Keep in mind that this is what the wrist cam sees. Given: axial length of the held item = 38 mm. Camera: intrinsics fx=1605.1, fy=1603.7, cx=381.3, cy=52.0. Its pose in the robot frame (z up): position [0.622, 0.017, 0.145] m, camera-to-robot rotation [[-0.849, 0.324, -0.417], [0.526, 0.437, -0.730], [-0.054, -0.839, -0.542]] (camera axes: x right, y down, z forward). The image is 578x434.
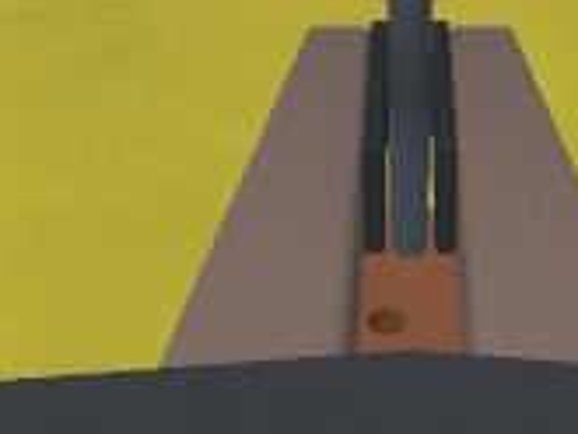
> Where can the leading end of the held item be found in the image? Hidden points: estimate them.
(409, 245)

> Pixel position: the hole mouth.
(386, 321)

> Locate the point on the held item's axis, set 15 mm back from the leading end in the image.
(409, 134)

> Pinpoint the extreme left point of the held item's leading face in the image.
(389, 244)

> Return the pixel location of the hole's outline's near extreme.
(385, 335)

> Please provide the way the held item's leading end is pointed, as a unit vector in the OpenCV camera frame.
[0.01, 0.80, 0.60]

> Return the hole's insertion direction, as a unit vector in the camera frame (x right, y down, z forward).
[-0.06, 0.84, 0.55]

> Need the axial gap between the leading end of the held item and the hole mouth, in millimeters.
13.8

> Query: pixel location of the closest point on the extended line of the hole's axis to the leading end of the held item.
(394, 224)

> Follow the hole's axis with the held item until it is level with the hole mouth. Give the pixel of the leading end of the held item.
(400, 342)

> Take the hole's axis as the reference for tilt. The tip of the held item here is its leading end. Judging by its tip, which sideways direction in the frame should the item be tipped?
Left

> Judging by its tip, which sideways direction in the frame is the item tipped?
Right

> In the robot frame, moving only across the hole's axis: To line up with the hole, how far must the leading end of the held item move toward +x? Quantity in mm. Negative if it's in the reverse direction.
-0.5

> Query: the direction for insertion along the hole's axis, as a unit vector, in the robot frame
[0.09, -0.06, -0.99]

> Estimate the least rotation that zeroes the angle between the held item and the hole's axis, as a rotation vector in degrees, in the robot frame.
[1, -5, 0]

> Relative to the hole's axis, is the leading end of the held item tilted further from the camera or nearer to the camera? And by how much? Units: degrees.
4 degrees further

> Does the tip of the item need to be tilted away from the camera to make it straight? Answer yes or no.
no

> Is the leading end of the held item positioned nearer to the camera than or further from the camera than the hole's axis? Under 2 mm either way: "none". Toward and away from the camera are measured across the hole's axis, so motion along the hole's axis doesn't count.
nearer

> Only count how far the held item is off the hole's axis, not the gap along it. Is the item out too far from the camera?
No
